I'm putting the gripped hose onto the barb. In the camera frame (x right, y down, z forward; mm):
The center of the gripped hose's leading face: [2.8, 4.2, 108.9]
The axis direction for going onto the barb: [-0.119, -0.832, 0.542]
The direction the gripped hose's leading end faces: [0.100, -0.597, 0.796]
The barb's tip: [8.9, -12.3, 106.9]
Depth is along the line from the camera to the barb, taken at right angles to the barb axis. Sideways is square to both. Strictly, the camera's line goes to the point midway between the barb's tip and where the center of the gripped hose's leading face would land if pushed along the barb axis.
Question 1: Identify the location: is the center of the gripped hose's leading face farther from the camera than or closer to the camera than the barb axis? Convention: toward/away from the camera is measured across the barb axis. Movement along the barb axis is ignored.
farther
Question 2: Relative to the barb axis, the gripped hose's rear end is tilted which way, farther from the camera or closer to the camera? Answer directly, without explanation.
closer
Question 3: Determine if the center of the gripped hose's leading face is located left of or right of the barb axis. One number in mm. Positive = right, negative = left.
-9.1
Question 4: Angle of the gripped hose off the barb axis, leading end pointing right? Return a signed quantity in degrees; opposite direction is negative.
9
